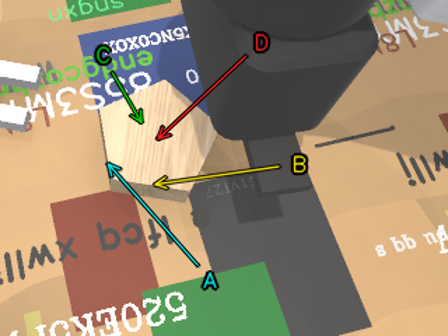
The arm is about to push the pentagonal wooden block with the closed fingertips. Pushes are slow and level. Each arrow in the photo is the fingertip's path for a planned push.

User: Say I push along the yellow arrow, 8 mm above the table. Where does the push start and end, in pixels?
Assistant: From (278, 166) to (155, 184)

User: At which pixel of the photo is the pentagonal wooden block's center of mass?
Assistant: (155, 142)

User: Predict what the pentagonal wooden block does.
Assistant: It slides, and turns clockwise by about 35° (seen from above).
